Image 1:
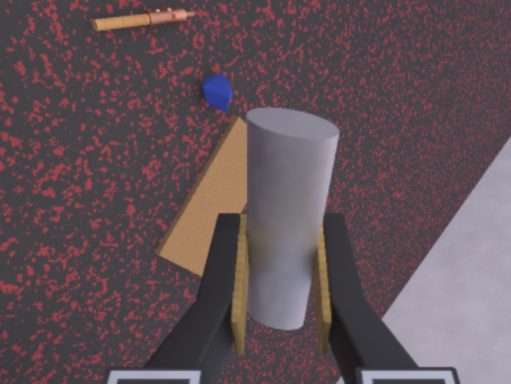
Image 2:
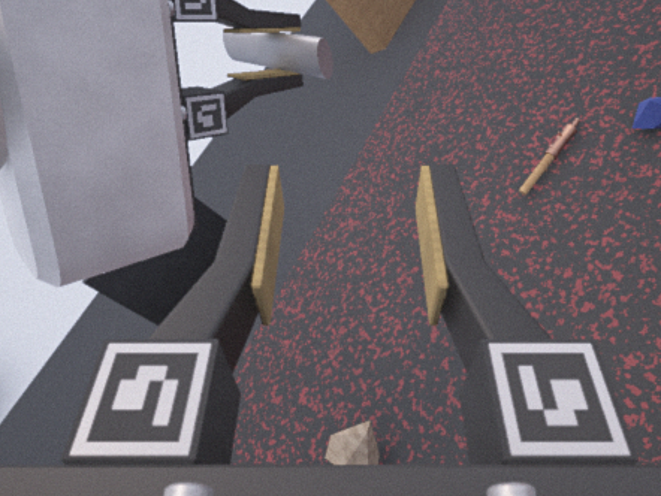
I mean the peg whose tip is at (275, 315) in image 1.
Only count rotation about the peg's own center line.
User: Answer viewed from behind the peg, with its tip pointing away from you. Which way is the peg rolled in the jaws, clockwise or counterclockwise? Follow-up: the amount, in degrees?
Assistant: clockwise, 16°
